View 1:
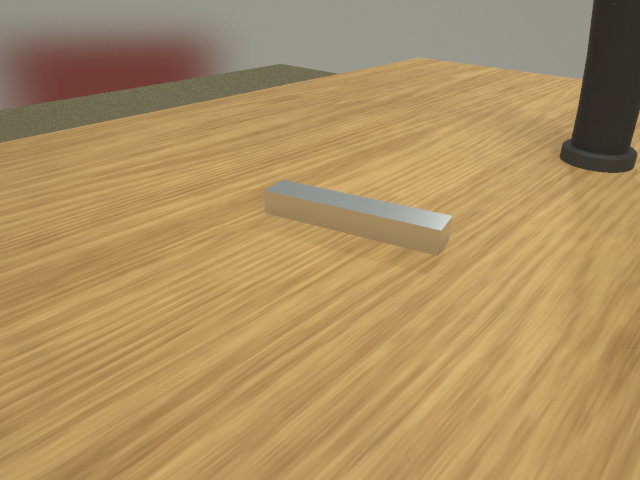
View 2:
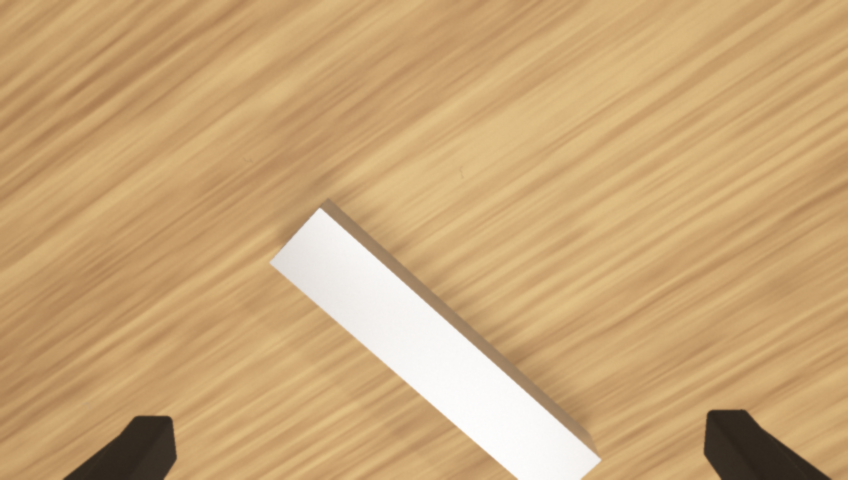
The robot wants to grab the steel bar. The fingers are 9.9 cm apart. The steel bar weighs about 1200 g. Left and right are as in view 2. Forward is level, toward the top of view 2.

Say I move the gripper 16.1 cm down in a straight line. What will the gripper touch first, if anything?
Nothing
